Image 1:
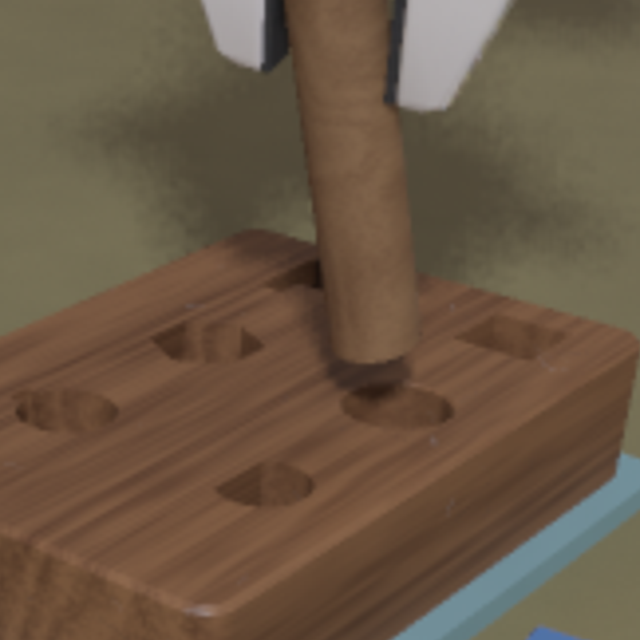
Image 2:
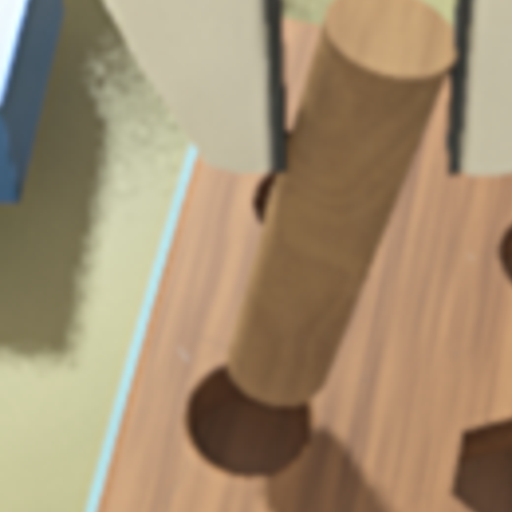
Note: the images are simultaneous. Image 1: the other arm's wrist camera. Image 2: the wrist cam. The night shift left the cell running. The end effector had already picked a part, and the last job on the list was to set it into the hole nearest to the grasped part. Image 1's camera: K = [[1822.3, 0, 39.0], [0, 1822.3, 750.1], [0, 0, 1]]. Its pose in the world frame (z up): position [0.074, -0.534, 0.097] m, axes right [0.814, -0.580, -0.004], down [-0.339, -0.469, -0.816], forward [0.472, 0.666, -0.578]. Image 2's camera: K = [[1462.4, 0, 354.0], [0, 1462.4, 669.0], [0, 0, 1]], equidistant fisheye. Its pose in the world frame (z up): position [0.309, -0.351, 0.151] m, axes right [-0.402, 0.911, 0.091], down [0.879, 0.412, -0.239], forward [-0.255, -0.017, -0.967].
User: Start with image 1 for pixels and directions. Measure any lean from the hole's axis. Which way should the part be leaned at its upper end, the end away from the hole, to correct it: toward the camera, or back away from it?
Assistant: Back away from it

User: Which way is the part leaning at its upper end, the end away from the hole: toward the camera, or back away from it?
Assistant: Toward the camera

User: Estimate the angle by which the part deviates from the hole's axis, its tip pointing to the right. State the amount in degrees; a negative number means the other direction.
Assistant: 11

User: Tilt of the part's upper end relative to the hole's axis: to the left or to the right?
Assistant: Left

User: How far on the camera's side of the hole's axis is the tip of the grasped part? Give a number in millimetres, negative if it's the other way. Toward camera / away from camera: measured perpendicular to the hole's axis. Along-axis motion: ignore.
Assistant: 1.6

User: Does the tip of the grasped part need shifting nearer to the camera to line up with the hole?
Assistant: No
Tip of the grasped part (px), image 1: [376, 339]
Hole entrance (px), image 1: [397, 404]
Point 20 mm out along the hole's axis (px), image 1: [414, 259]
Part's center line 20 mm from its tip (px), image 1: [359, 196]
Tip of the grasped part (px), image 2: [278, 362]
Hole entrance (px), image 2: [249, 418]
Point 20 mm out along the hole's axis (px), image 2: [254, 341]
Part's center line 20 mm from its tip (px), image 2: [316, 248]
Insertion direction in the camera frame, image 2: [-0.09, 0.24, 0.97]
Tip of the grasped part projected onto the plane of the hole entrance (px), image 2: [275, 397]
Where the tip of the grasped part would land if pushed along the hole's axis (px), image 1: [369, 407]

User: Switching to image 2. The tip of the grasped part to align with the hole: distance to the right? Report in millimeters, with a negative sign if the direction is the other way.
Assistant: -2.8

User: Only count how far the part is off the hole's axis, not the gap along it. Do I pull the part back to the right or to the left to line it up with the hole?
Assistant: left
